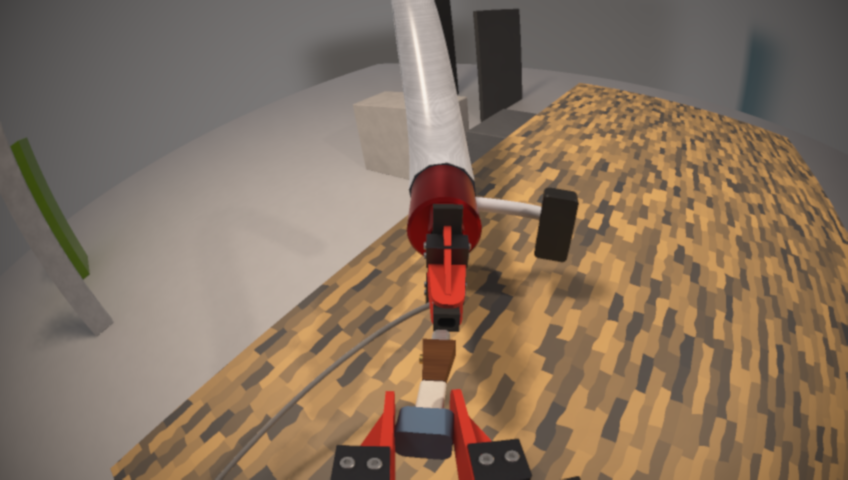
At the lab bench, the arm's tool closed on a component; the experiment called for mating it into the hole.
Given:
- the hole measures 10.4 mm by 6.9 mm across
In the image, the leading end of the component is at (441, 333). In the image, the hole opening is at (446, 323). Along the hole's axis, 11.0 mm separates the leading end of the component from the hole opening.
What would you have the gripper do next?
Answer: Tilt the component's tail end 6 degrees to the right, pivoting on its tip. Roll it 2 degrees clockwise, as seen from its tail end. Move the component 3.0 mm to the right. Then push it straight in.
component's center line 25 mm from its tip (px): (437, 360)
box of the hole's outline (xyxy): [437, 317, 455, 328]
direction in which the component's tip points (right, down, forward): [0.13, -0.31, 0.94]
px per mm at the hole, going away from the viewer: 1.5
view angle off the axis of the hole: 31 degrees
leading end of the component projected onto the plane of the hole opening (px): (441, 323)
